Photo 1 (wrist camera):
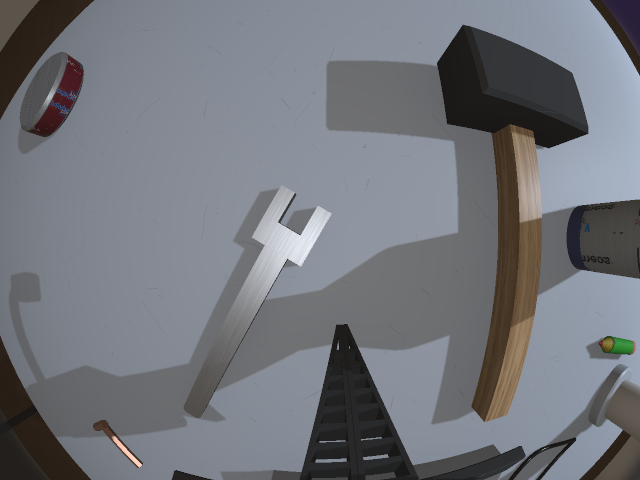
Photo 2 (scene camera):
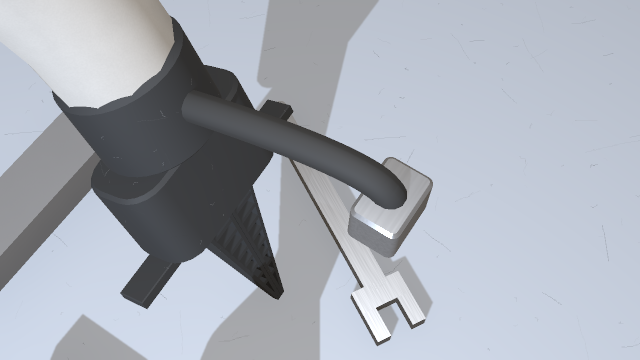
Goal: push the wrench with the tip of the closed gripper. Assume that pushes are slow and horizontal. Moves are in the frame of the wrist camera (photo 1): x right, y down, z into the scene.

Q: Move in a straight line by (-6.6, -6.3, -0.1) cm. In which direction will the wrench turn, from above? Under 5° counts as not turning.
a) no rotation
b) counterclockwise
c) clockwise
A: b

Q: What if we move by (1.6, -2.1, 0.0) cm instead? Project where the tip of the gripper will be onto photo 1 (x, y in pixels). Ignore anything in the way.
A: (370, 291)

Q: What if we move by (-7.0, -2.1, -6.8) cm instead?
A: (152, 321)

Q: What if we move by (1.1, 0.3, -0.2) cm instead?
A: (362, 332)

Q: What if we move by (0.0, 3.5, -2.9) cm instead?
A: (344, 406)

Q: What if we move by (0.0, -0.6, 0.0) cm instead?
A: (342, 316)

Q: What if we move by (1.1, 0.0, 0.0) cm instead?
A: (360, 326)
